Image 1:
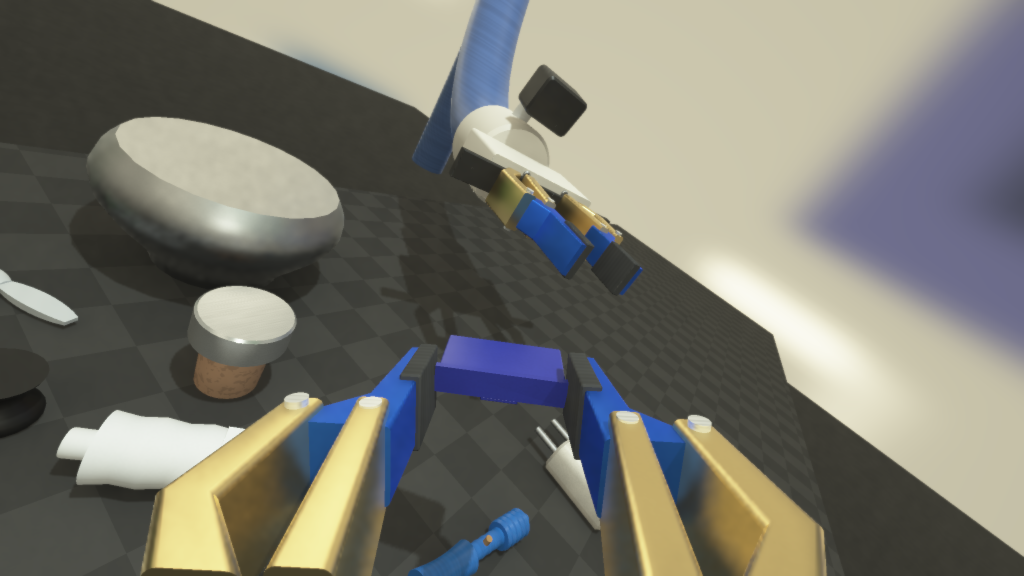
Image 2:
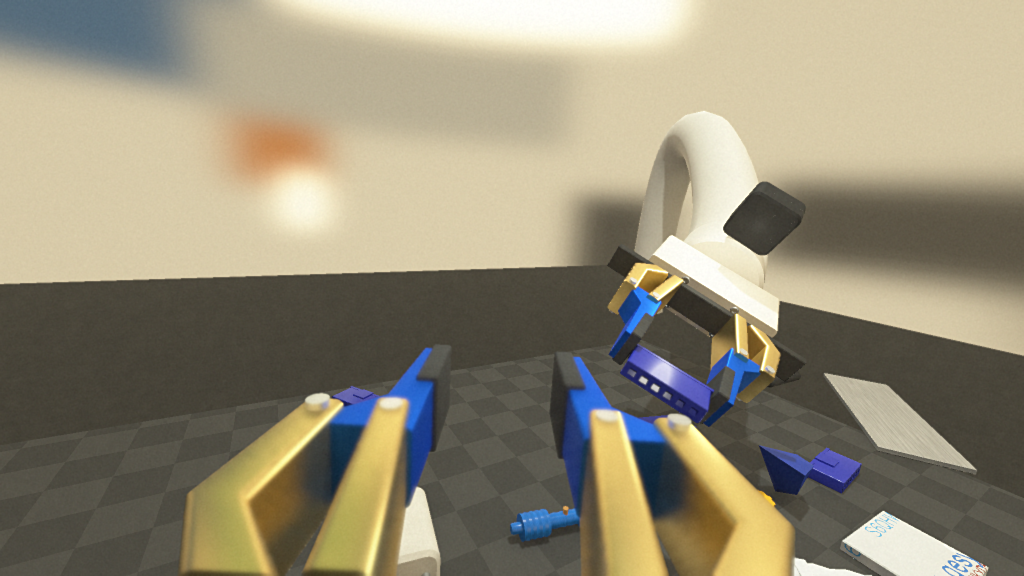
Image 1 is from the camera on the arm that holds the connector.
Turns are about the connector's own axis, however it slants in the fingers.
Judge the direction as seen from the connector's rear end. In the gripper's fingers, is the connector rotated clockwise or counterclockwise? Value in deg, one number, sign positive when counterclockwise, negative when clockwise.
-4
